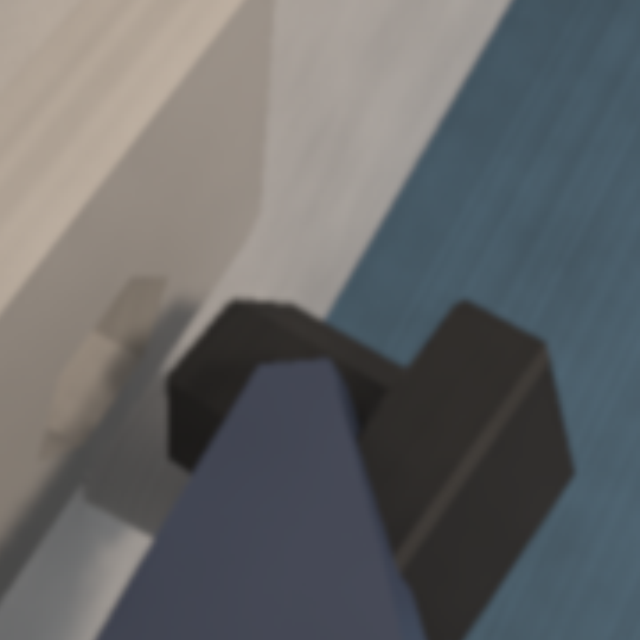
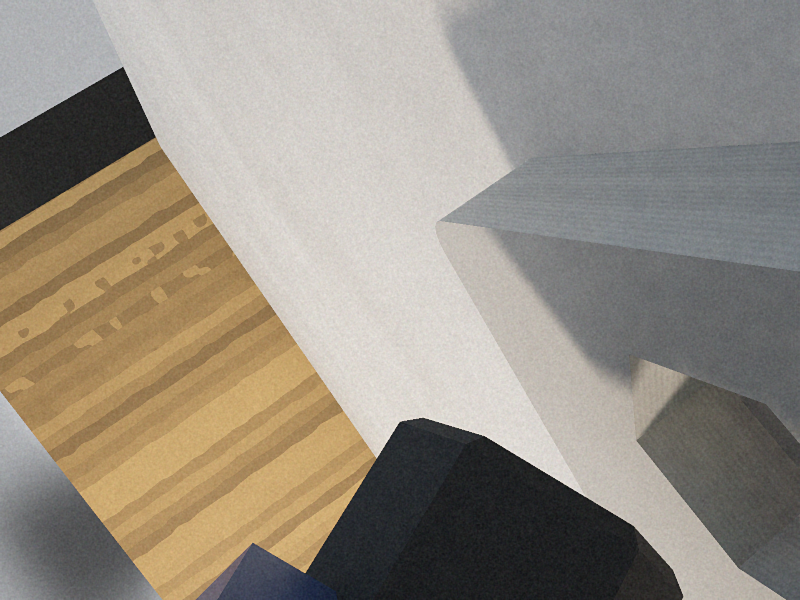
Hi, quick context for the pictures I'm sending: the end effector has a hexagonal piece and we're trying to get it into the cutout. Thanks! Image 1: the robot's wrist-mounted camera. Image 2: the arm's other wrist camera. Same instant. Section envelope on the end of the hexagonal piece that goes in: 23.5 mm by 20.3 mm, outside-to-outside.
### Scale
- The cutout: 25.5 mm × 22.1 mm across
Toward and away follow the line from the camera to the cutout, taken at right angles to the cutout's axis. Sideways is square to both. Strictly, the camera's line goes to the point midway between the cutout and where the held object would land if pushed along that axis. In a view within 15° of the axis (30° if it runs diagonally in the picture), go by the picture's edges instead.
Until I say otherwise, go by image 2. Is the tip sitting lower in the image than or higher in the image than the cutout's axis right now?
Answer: Higher

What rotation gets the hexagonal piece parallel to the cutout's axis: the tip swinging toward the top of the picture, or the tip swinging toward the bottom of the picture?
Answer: Down

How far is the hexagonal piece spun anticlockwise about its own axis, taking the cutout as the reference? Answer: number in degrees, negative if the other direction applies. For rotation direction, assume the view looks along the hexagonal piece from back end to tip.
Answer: 6

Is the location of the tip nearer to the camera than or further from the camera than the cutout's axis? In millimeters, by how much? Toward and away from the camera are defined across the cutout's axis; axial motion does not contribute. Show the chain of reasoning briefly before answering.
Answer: Image 2: tip at [542, 490], cutout at [749, 501]
Image 1: tip at [224, 373], cutout at [105, 366]
Let g be the gap along the axis, d the offset away from image 2's camera, and s the offset downward in image 2
s ≈ -9.2 mm
In image 2 it looks 10.2 mm out along the axis: 0.93 g + 0.36 d + 0.03 s = 10.2
In image 1 it looks -5.7 mm across the axis (down is positive): -0.91 d + 0.41 s = -5.7
Solving: g = 10.4 mm, d = 2.1 mm
Final answer: Further, 2.1 mm
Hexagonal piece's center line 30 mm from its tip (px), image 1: [426, 500]
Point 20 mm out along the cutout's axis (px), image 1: [264, 451]
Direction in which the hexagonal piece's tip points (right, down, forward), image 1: [-0.82, -0.45, 0.36]
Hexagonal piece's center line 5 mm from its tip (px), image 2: [509, 551]
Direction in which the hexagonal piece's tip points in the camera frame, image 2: [0.53, -0.82, 0.23]
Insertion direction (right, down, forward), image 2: [0.80, -0.56, 0.19]
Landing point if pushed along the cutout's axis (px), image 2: [647, 407]
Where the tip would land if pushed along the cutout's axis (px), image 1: [146, 332]

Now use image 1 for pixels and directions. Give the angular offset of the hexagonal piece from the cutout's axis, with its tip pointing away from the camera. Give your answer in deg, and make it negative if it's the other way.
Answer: 21

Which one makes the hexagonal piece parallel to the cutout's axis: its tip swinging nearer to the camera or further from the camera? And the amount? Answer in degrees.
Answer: Nearer, 21 degrees
